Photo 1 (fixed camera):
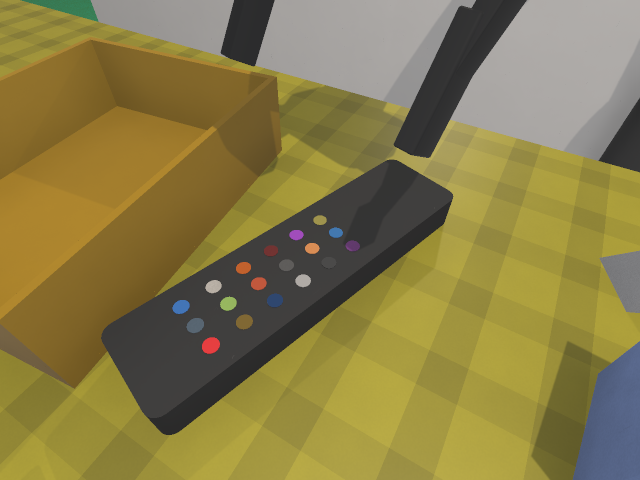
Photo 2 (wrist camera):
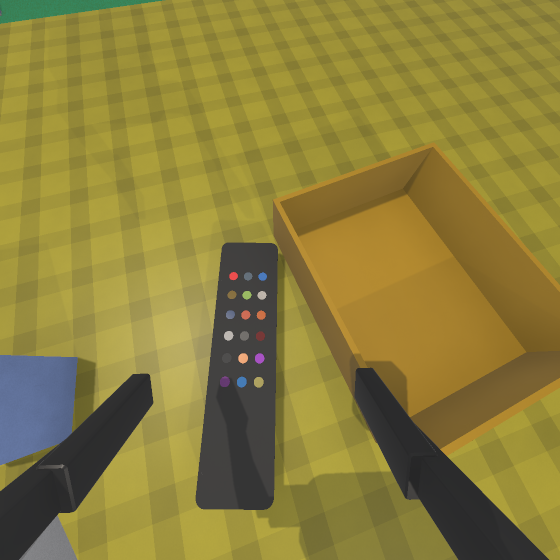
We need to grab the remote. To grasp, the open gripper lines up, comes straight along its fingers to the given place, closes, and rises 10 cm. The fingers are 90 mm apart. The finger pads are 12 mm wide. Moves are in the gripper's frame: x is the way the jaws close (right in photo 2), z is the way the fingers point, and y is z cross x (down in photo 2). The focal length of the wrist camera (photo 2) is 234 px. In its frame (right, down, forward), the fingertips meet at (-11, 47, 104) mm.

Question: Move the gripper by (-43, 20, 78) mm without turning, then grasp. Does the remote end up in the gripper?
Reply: No.

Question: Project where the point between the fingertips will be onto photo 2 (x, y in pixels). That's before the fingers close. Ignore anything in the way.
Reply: (208, 348)

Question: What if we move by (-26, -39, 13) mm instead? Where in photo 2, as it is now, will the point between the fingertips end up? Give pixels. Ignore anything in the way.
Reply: (198, 294)

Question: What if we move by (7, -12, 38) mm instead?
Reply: (270, 326)

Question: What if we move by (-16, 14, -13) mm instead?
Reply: (213, 439)

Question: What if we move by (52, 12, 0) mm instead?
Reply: (369, 406)

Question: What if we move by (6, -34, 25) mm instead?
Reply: (267, 298)

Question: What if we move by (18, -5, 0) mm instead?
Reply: (295, 375)

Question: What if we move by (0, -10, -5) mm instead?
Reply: (252, 373)
